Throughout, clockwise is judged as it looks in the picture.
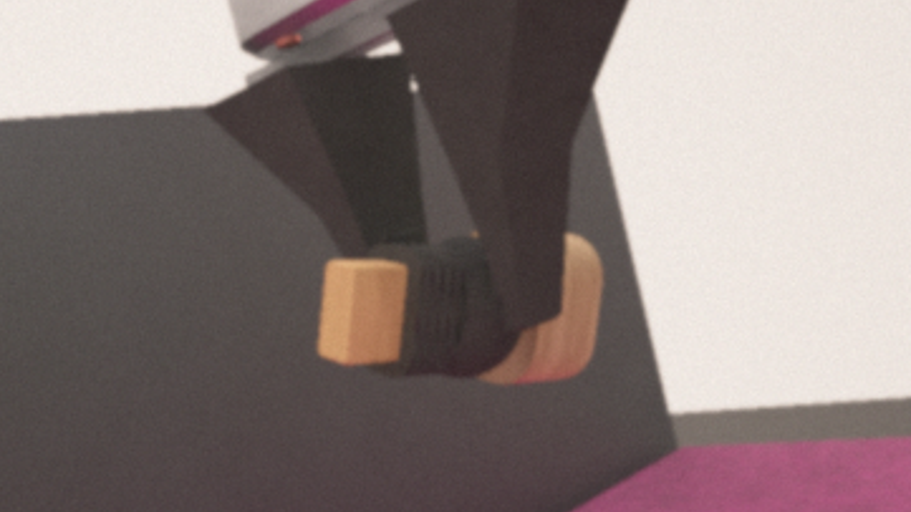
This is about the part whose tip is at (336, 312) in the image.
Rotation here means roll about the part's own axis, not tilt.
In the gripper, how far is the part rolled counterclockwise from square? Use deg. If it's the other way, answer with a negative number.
-17
